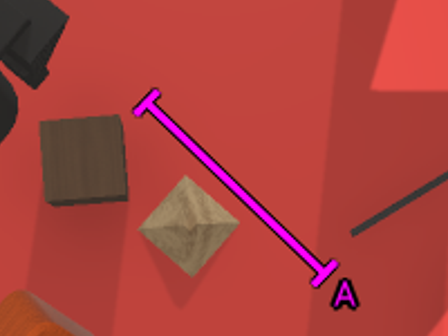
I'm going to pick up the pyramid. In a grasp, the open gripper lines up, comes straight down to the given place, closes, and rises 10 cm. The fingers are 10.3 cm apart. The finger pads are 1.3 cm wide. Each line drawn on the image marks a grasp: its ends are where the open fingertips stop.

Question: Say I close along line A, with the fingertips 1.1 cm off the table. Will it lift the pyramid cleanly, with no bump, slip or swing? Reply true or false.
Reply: false
